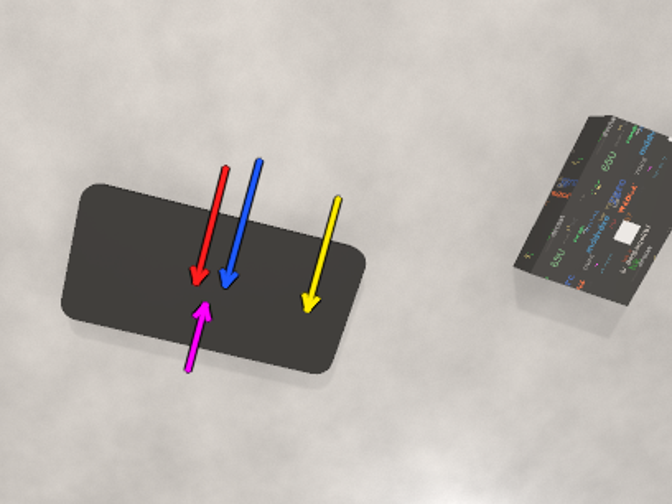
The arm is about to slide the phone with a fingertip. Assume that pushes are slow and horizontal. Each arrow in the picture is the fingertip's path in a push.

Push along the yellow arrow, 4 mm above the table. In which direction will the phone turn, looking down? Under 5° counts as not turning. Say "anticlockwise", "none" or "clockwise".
clockwise
